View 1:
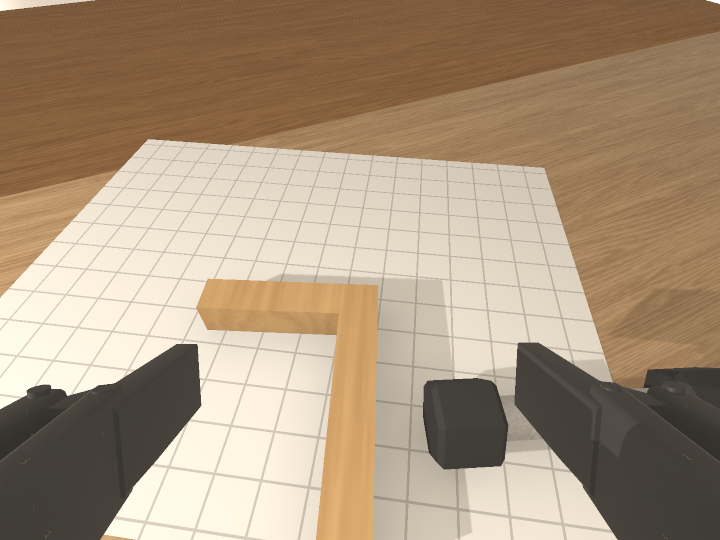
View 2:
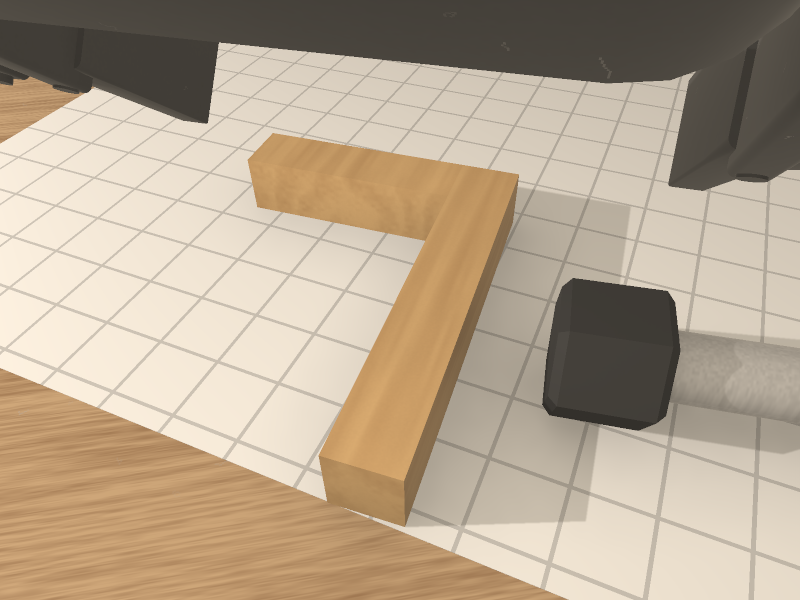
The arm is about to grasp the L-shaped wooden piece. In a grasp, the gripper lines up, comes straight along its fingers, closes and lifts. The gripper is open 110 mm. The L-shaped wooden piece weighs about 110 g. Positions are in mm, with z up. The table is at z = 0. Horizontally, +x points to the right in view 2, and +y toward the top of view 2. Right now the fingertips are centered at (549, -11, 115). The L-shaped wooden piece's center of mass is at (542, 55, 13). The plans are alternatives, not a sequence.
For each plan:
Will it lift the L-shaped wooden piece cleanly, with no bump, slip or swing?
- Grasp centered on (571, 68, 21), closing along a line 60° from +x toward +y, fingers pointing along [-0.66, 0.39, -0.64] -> No
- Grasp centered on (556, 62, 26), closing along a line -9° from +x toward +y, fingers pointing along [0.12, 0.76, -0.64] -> Yes
